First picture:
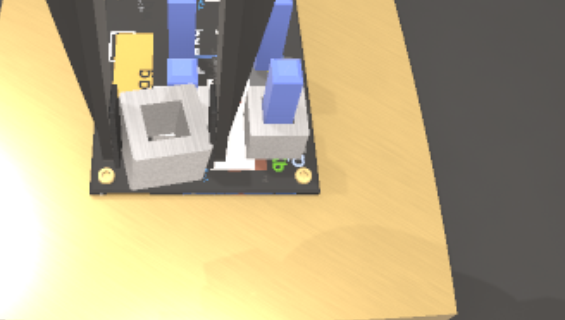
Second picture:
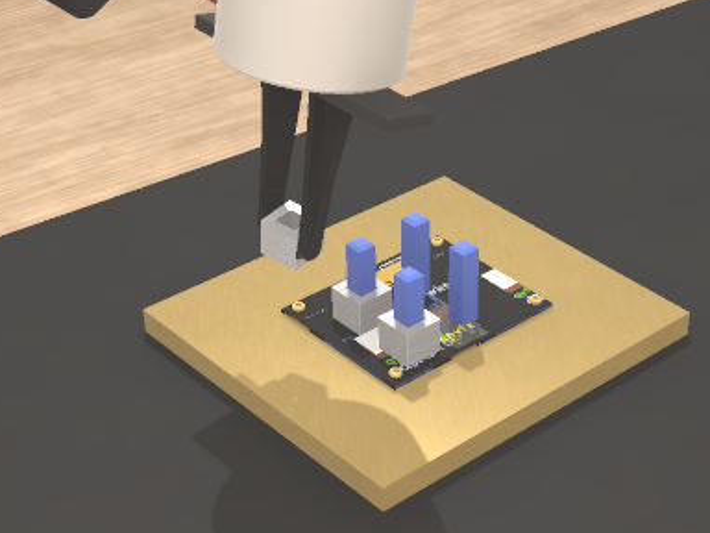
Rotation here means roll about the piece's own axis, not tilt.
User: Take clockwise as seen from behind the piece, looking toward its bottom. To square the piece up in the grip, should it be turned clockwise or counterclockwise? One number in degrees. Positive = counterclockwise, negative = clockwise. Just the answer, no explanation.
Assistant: -12.9
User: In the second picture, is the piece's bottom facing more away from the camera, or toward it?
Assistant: Away
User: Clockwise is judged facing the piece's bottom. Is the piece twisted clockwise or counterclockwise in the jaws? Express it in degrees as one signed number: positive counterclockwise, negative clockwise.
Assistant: -12.9
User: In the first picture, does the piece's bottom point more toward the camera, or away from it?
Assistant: Away
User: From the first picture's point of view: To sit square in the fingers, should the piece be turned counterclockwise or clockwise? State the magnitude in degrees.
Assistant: Clockwise, 12.9 degrees
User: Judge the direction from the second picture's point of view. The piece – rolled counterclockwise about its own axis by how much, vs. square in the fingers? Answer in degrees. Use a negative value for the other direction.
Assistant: 12.9
